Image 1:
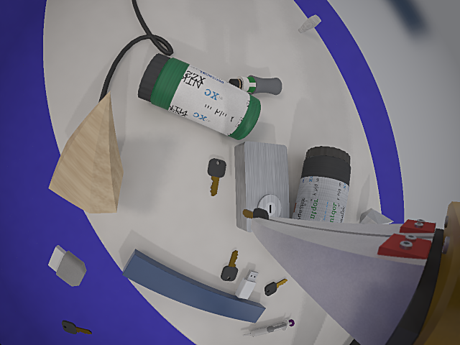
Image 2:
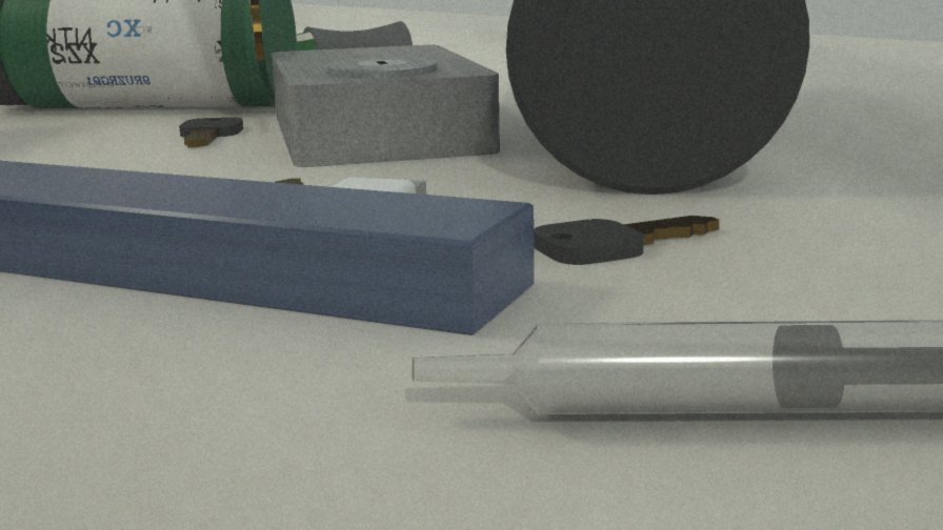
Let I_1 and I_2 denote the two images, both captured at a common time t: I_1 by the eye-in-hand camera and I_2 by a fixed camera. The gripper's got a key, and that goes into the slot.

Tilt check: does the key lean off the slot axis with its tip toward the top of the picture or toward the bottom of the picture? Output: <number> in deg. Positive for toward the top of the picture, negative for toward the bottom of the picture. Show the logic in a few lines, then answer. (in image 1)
Tip at (243, 212)
20 mm back along its center line: (254, 217)
If it were straight, that would be at (255, 215)
The difference has a component of 2.0 px toward the bottom of the picture
At about 1.19 px/mm, that's 2.0 / 1.19 = 1.7 mm
Its tail end leans asin(1.7 / 20) = 5° that way, so its tip points toward the top of the picture
=> 5
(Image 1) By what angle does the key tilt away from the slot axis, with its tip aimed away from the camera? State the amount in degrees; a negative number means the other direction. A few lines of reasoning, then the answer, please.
If it were straight, the key would be seen about 31° from end-on
It's seen about 31° from end-on
Its tail end leans 31 - 31 = 0°
=> 0
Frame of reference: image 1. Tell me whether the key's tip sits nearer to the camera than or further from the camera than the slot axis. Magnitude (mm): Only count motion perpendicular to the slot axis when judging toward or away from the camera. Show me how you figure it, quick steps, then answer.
Image 1: tip at (243, 212), slot at (270, 209)
Image 2: tip at (260, 59), slot at (381, 62)
Let g be the gap along the axis, d the offset away from image 1's camera, and s the offset downward in image 1
s ≈ 8.8 mm
In image 1 it looks -23.8 mm out along the axis: 0.63 g + 0.78 d - 0.03 s = -23.8
In image 2 it looks 2.1 mm out along the axis: 0.99 g - 0.01 d - 0.11 s = 2.1
Solving: g = 2.8 mm, d = -32.4 mm
=> nearer, 32.4 mm
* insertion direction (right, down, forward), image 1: [-0.43, 0.06, 0.90]
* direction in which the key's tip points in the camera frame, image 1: [-0.41, -0.02, 0.91]
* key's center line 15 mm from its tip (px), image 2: (254, 3)
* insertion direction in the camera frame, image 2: [0.02, 0.96, 0.30]
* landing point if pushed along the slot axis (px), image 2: (260, 68)
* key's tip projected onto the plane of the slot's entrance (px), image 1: (242, 212)
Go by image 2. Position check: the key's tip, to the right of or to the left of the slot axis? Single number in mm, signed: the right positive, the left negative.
-33.4
